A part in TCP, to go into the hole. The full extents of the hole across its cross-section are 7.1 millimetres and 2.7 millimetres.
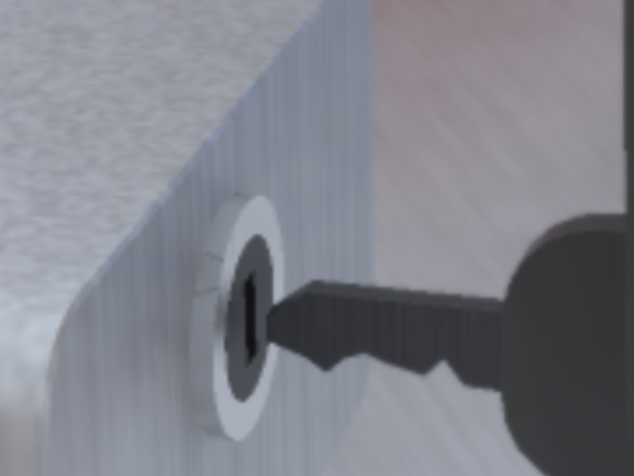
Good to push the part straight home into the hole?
Yes. It's lined up and straight, so guide it straight in.
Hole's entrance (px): [249, 318]
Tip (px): [270, 322]
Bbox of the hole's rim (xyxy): [243, 268, 256, 368]
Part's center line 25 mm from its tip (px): [596, 356]
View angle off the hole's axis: 75 degrees
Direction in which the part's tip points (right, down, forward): [-0.99, -0.10, 0.08]
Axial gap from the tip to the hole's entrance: 0.2 cm
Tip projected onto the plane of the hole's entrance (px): [249, 320]
